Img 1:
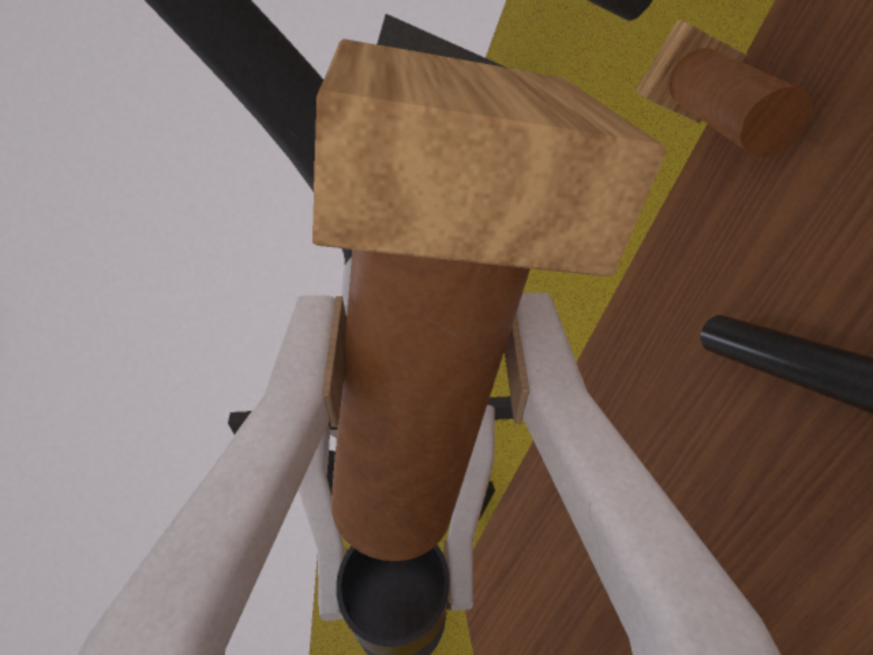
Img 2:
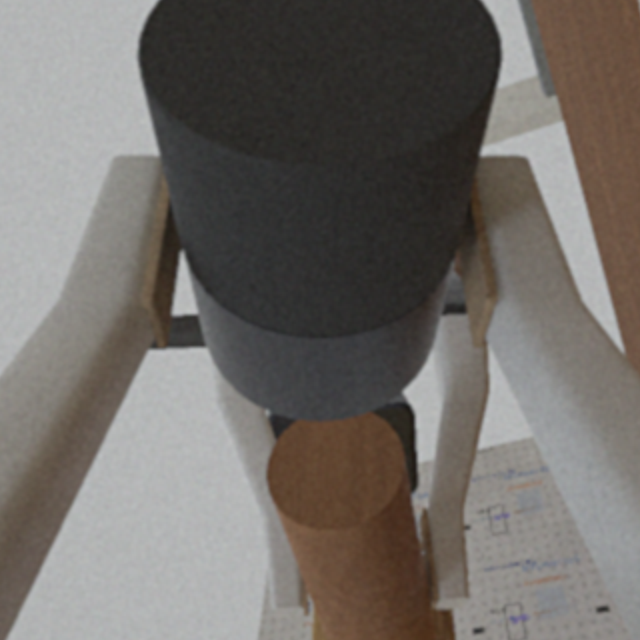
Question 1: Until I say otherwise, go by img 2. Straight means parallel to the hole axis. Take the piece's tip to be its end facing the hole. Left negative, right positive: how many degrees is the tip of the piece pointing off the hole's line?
-11°

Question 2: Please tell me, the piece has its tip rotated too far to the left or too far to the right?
Too far to the left.

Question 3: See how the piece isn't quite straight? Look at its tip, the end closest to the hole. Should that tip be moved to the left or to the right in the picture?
Right

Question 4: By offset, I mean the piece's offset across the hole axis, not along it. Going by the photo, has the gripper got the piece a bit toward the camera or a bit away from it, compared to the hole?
A bit toward the camera, 3.5 mm.

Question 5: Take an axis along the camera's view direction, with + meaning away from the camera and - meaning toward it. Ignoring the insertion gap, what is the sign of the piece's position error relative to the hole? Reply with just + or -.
-

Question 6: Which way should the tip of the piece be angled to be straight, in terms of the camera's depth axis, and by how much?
Toward the camera, 14°

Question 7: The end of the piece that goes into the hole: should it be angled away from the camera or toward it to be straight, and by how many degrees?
Toward the camera, 14°

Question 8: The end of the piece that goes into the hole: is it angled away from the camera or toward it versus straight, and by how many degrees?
Away from the camera, 14°

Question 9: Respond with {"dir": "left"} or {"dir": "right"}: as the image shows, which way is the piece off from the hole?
{"dir": "right"}
